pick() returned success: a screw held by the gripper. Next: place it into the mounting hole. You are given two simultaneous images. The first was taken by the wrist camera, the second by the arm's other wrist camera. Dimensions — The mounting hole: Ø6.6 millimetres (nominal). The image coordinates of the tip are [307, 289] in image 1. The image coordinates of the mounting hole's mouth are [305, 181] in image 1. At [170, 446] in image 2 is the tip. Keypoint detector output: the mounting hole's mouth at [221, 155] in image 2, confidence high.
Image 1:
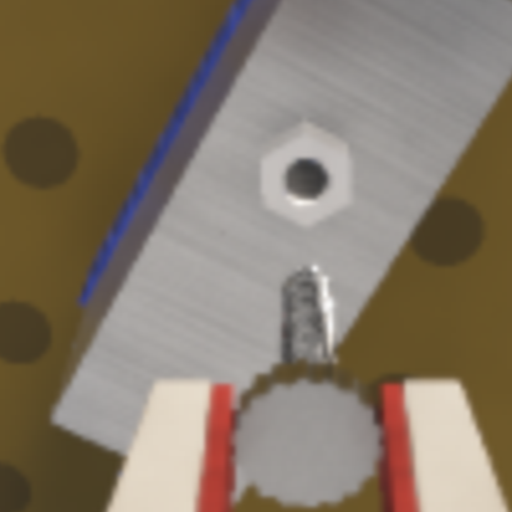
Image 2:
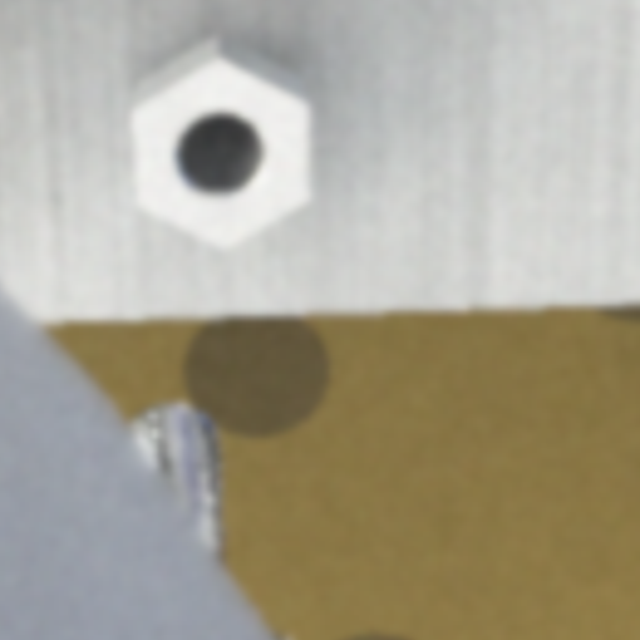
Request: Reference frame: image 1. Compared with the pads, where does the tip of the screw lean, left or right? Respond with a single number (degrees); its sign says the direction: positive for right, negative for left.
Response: 0
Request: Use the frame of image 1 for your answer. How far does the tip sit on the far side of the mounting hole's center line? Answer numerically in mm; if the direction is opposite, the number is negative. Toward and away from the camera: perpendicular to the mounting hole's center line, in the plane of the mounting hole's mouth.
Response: -4.1
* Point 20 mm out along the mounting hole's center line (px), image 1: [306, 236]
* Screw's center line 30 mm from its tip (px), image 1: [307, 427]
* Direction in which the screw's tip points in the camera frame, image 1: [0.00, -0.46, 0.89]
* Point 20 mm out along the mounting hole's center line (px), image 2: [224, 256]
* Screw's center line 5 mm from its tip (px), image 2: [170, 484]
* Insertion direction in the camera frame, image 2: [0.00, -0.45, 0.89]
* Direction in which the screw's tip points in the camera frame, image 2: [0.00, -0.46, 0.89]
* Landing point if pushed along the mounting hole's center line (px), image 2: [175, 183]
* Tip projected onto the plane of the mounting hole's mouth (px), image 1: [305, 155]
